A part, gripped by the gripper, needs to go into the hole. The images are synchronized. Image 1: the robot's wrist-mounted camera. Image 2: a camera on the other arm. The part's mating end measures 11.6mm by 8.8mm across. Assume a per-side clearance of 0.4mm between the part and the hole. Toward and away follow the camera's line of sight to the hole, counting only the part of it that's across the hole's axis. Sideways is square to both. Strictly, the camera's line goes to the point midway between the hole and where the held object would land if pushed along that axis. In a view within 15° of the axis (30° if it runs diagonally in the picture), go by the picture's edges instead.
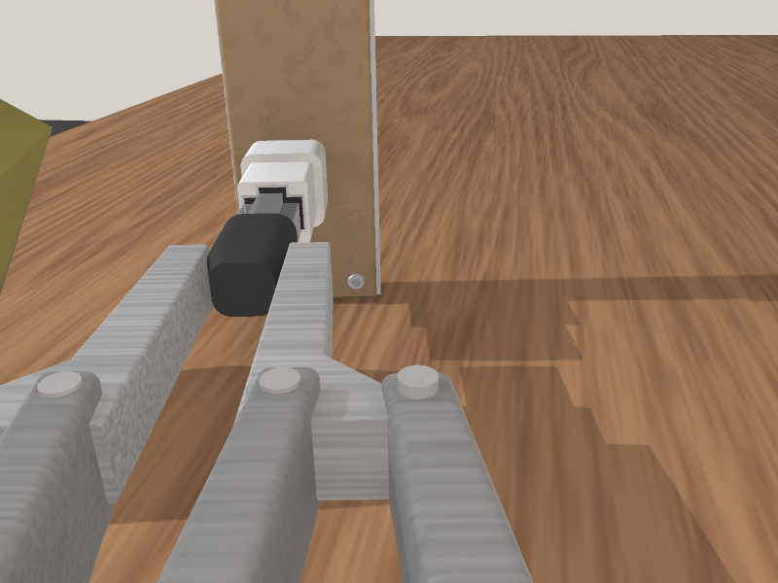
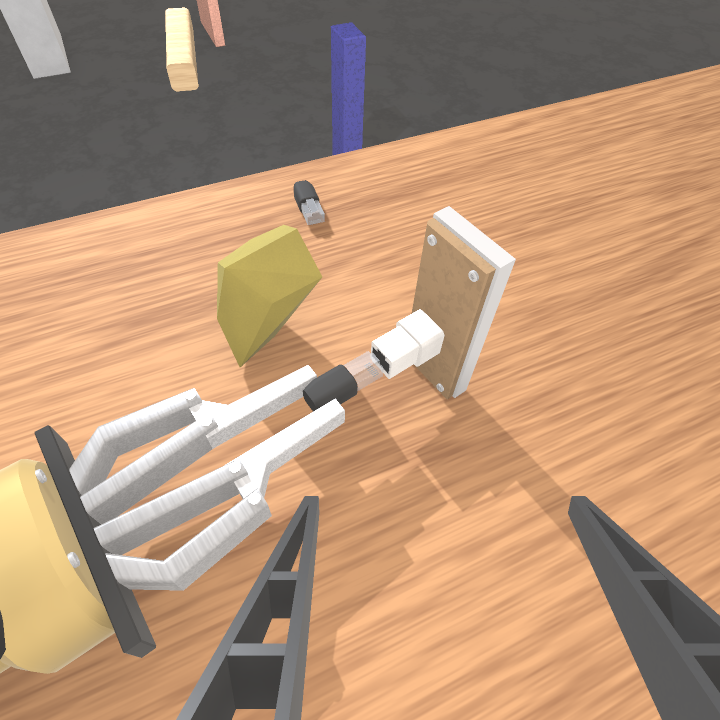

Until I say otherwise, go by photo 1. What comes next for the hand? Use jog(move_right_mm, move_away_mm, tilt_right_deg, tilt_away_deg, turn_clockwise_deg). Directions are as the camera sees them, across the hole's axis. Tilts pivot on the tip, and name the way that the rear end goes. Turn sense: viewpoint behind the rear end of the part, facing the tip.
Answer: jog(0.0, 0.0, 0, 0, 0)

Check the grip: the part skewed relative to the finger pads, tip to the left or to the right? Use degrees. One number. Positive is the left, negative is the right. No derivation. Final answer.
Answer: 0

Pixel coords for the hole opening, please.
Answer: (274, 213)

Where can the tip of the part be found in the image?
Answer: (272, 217)

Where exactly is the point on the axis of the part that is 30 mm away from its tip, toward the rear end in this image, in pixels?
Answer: (248, 275)

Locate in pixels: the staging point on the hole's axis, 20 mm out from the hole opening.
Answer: (260, 248)

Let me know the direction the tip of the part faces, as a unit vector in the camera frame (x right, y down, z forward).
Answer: [0.00, -0.42, 0.91]

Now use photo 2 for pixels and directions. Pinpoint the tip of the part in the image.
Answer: (375, 363)

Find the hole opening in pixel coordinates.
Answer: (380, 360)

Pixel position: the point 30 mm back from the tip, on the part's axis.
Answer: (321, 395)

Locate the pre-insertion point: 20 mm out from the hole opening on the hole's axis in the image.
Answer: (345, 381)

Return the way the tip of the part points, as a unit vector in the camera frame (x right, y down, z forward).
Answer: [0.81, -0.47, 0.35]

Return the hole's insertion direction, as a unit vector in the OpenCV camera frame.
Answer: [0.81, -0.47, 0.36]

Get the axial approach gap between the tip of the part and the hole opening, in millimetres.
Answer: 3 mm

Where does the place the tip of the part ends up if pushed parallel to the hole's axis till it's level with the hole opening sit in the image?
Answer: (380, 360)

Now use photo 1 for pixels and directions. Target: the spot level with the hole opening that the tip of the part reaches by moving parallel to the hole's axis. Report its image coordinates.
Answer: (274, 213)

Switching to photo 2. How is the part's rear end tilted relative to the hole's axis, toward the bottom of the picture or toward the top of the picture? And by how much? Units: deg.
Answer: 0 degrees
